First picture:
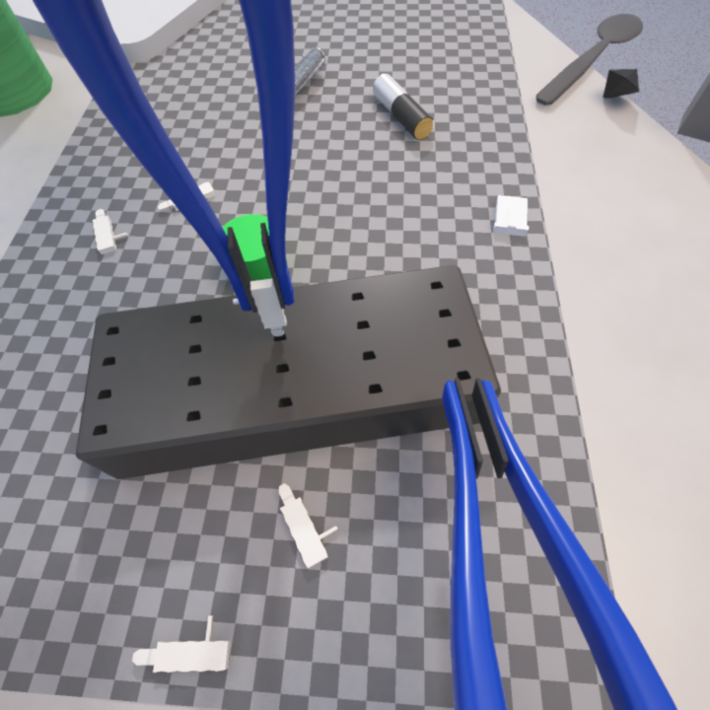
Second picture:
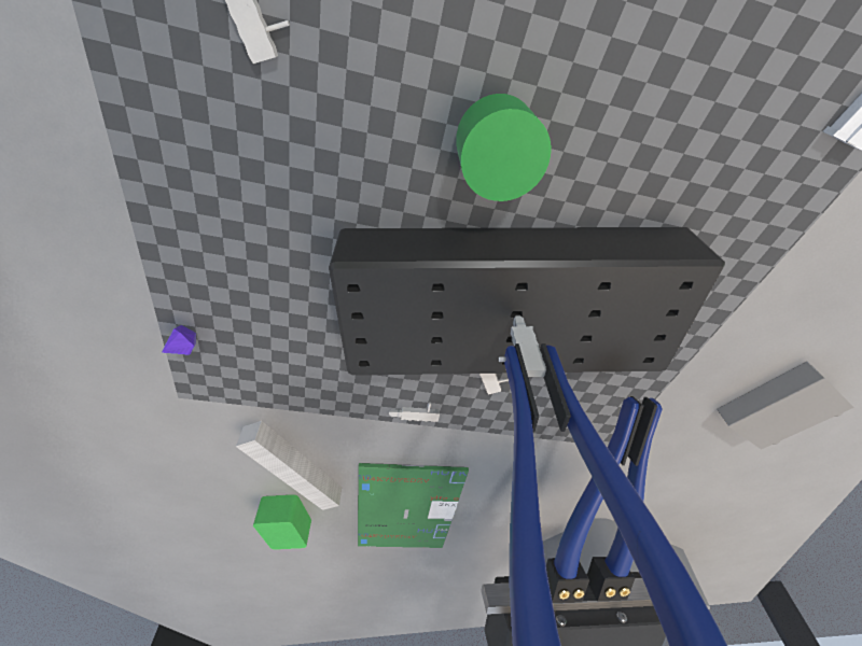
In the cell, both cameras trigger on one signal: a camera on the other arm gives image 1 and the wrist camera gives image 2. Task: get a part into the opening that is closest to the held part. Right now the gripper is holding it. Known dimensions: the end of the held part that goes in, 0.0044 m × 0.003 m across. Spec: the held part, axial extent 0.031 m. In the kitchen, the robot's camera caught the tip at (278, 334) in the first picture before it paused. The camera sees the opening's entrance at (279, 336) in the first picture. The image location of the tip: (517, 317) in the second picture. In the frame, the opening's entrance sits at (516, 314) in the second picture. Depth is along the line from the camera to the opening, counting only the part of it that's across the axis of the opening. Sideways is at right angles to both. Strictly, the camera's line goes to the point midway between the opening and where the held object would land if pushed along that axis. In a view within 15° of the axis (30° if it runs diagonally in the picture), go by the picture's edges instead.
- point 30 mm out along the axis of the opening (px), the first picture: (264, 289)
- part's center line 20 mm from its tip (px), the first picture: (268, 303)
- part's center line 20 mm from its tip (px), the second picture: (527, 351)
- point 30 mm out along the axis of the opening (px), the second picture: (532, 368)
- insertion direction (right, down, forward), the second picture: [-0.03, -0.65, 0.76]
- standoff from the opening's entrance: 1.8 mm
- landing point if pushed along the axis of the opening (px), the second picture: (516, 314)
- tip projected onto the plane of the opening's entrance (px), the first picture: (279, 336)
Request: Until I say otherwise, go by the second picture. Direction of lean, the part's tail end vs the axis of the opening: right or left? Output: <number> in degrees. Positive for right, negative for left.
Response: 0.0
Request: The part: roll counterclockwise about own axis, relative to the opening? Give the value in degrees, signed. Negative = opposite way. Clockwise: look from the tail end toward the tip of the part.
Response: 0.0
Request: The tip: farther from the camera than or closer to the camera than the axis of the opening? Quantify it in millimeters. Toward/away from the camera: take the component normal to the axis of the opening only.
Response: 0.0 mm
